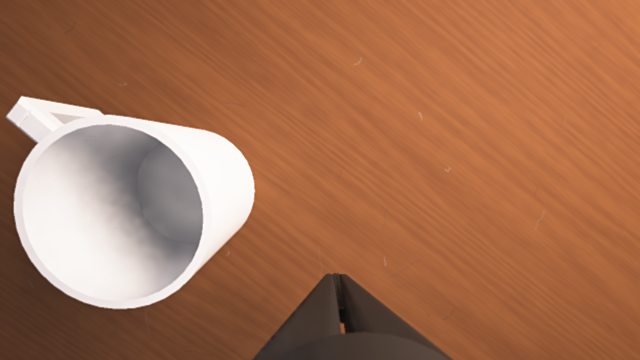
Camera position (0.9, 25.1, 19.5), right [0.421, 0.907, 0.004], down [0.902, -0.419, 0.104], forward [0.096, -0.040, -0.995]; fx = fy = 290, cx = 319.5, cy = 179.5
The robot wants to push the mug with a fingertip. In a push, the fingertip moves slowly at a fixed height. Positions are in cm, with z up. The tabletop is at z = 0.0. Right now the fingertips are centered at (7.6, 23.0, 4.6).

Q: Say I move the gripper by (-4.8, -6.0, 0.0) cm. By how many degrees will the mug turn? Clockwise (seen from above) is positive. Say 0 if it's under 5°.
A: 15

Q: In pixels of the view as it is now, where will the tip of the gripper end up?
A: (195, 245)

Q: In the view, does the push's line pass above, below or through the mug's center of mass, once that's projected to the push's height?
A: Below it

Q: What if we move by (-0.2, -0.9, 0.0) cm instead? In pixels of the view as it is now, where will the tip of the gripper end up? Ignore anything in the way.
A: (319, 283)

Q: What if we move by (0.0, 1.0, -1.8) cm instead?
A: (350, 258)

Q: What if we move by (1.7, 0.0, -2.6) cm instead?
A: (344, 284)

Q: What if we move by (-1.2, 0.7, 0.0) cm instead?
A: (338, 254)
